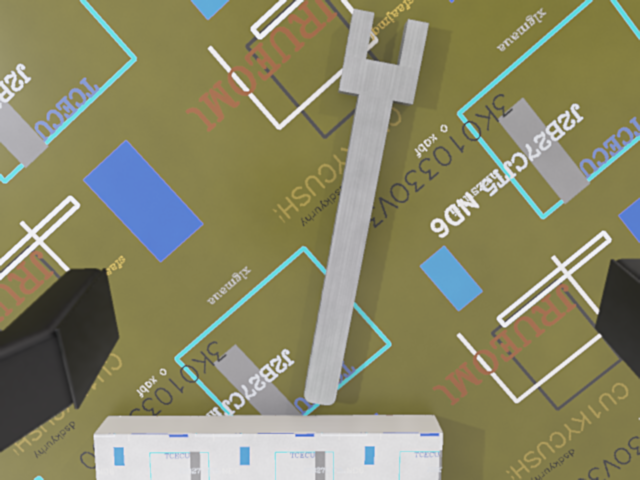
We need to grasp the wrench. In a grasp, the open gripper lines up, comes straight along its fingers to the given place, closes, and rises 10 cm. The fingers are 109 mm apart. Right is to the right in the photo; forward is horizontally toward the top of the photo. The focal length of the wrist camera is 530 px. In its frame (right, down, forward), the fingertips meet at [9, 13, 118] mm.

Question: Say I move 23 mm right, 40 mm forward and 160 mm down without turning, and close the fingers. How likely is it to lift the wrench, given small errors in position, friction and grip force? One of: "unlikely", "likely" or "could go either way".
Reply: could go either way
